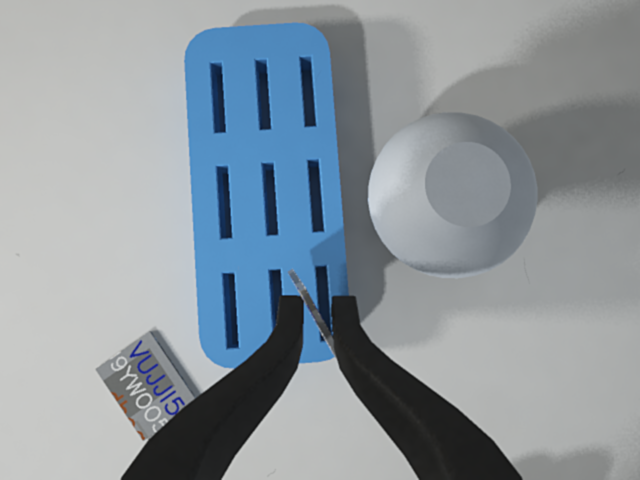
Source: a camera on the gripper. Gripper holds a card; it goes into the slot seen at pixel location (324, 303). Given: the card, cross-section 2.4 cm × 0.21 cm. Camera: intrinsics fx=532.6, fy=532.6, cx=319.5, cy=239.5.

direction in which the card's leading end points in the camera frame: [-0.16, -0.11, 0.98]
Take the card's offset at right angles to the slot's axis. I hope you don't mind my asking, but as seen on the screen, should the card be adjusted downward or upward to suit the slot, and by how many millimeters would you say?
Downward, 1.0 mm
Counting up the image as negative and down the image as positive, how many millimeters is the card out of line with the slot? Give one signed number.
-1.0 mm
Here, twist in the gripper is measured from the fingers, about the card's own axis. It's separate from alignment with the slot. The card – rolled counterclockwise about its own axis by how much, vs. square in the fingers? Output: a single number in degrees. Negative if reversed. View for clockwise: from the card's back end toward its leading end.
29
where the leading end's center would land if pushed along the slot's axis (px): (306, 300)
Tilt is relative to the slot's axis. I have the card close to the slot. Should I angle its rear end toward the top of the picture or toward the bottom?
Top
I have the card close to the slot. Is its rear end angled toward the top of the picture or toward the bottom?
Bottom
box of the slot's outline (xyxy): [315, 265, 332, 341]
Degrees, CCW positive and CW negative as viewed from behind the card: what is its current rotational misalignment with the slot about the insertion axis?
25°
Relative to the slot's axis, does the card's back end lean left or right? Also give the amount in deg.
right, 9°
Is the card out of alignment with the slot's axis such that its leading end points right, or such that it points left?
left
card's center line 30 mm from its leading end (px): (321, 324)
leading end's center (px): (306, 300)
